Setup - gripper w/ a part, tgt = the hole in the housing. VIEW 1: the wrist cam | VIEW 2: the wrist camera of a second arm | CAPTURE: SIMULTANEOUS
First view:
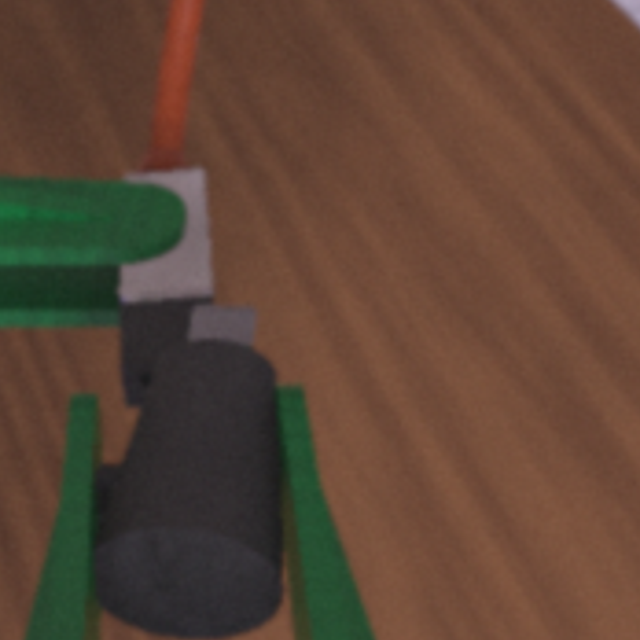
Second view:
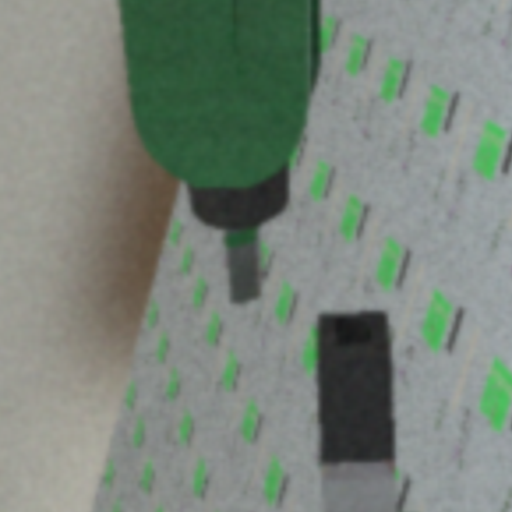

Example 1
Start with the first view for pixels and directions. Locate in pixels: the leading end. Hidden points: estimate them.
(225, 317)
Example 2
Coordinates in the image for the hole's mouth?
(170, 383)
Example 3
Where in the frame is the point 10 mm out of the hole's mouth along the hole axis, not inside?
(172, 456)
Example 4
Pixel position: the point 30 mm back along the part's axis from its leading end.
(185, 566)
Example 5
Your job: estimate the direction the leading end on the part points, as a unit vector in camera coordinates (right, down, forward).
[0.13, -0.43, 0.90]
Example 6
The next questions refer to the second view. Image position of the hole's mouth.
(353, 331)
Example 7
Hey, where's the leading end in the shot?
(248, 288)
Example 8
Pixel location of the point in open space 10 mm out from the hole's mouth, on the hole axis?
(348, 216)
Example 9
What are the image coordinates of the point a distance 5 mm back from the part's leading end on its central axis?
(243, 236)
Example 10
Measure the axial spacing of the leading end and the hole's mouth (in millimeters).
2.0 mm
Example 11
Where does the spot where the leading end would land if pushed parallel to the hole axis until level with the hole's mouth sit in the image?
(249, 309)
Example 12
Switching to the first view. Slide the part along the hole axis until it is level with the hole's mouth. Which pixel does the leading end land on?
(224, 304)
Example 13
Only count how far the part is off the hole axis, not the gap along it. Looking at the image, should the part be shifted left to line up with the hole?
Yes
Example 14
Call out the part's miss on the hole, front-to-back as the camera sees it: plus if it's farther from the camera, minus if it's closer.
-9.1 mm
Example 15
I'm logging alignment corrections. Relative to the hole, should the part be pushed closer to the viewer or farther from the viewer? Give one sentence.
It should be pushed farther from the viewer.
